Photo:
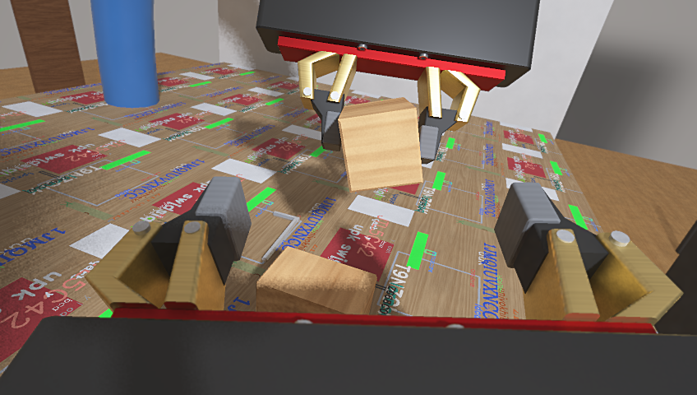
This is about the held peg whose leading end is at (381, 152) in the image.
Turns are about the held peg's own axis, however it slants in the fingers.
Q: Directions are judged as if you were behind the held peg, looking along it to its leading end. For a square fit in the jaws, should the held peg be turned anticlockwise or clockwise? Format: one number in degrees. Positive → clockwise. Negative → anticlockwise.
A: -16.9

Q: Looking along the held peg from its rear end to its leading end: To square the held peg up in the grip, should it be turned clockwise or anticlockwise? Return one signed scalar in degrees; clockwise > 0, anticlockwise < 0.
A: -16.9

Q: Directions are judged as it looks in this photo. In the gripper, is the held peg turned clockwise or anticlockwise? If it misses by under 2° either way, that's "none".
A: Anticlockwise

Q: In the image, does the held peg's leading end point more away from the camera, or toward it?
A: Toward

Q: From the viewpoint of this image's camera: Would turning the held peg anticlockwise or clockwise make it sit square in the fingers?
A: Clockwise
